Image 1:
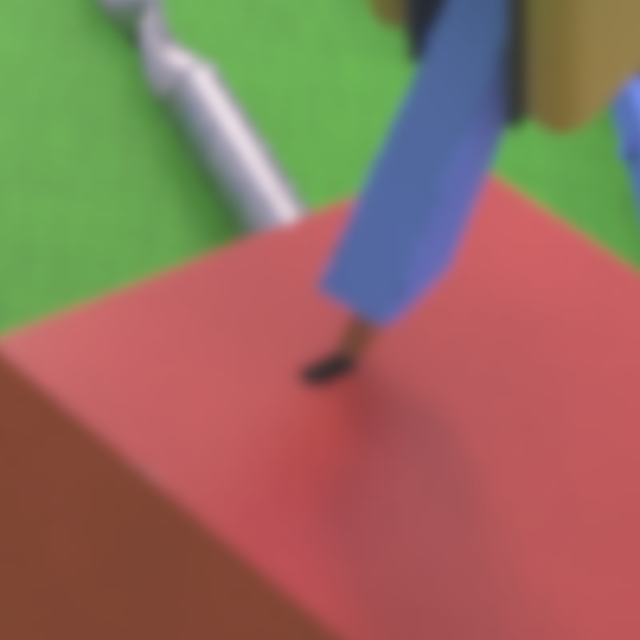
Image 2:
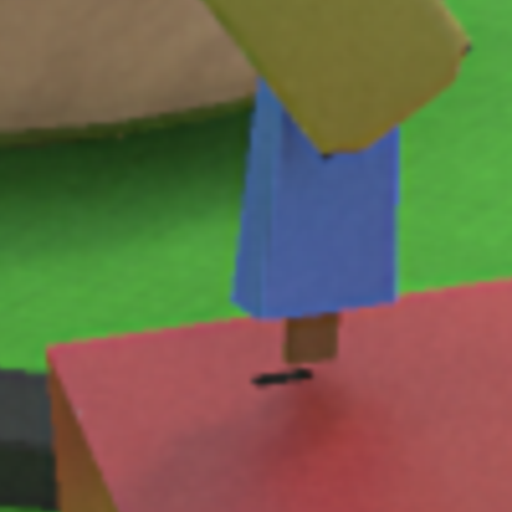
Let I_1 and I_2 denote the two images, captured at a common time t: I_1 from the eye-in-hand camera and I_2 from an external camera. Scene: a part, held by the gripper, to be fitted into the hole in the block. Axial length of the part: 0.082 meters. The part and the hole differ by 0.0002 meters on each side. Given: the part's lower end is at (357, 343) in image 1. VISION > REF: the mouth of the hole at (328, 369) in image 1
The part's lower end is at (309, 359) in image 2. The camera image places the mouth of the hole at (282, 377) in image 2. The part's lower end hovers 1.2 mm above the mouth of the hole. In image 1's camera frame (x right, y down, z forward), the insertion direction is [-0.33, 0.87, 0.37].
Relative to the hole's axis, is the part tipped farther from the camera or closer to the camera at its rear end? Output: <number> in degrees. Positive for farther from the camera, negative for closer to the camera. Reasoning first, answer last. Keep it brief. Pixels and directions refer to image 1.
If it were straight, the part would be seen about 56° from end-on
It's seen about 63° from end-on
Its rear end leans 63 - 56 = 7° farther from the camera, so its tip points closer to the camera
So: +7
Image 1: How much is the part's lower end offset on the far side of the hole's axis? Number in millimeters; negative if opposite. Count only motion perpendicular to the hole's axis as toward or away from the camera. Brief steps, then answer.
Image 1: tip at (357, 343), hole at (328, 369)
Image 2: tip at (309, 359), hole at (282, 377)
Let g be the gap along the axis, d the offset away from image 1's camera, and s the offset to the right in image 1
s ≈ 1.1 mm
In image 1 it looks 2.0 mm out along the axis: 0.82 g + 0.57 d = 2.0
In image 2 it looks 2.1 mm across the axis (right is positive): 0.77 d + 0.64 s = 2.1
Solving: g = 1.2 mm, d = 1.8 mm
So: +1.8
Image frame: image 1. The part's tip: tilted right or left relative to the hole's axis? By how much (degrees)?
Left, 3°
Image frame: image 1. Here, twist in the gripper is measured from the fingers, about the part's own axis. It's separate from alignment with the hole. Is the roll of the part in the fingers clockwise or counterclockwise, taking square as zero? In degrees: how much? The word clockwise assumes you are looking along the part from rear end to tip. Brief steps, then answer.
Across its tip, its midline runs from (345, 337) to (369, 349)
Square in the fingers, that would run from (347, 336) to (367, 350)
So it's rolled about 15° counterclockwise
So: Counterclockwise, 15°
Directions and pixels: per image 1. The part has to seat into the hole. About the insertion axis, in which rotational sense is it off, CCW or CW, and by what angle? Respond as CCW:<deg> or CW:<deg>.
CCW:15
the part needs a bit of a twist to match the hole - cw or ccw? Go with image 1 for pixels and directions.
cw
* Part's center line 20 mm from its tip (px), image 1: (482, 53)
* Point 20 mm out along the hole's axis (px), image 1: (433, 86)
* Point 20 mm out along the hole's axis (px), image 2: (268, 130)
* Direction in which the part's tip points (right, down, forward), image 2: [-0.07, 0.92, 0.38]
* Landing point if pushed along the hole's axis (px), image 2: (310, 373)
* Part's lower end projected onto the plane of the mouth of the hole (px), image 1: (351, 359)
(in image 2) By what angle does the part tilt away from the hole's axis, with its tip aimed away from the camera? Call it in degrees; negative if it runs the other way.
-2
